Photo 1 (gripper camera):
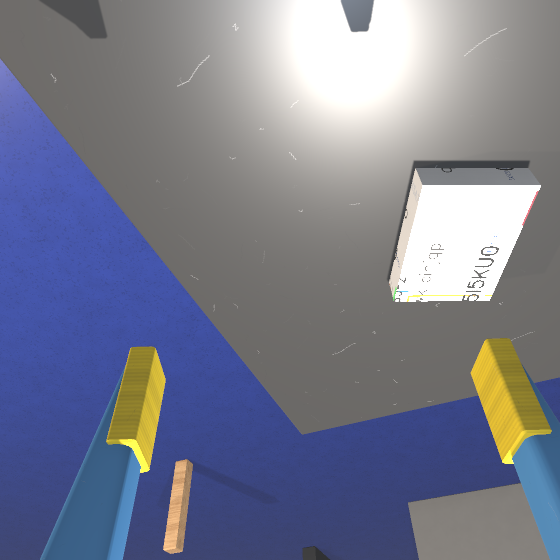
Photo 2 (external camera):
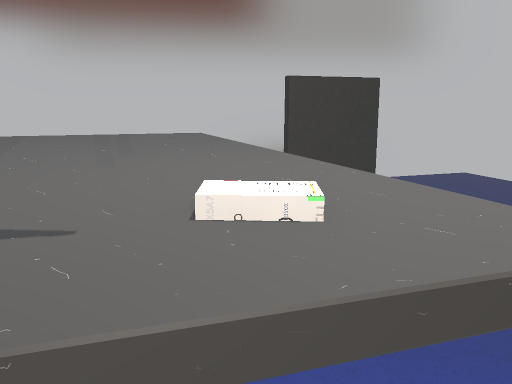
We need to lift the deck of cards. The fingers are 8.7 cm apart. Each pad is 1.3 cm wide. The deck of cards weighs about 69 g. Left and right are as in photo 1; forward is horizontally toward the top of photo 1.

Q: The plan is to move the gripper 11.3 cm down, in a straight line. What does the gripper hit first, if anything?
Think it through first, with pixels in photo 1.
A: Path of the gripper's tip: (318, 359) to (300, 152)
Height above the table: 14.4 cm to 3.0 cm
Nothing is in the way.
Answer: Nothing
